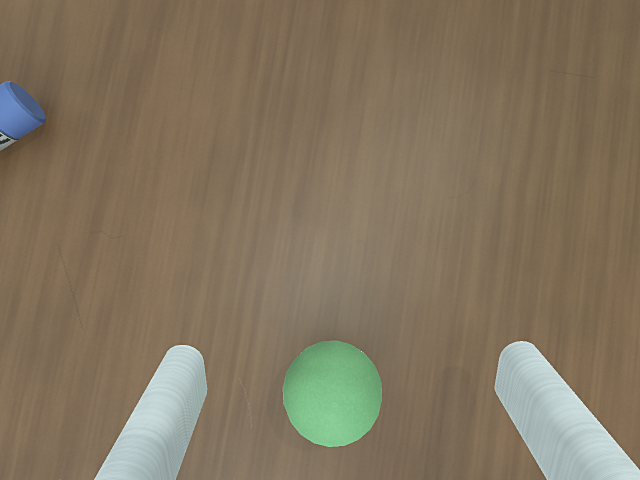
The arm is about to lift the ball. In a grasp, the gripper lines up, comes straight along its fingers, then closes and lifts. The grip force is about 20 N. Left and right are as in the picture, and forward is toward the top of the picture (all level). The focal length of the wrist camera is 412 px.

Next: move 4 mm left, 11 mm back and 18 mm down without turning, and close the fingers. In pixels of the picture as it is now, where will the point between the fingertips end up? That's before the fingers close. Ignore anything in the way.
(335, 391)

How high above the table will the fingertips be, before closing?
13 mm

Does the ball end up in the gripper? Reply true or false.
true

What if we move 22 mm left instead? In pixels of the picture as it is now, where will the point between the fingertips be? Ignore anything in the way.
(281, 370)
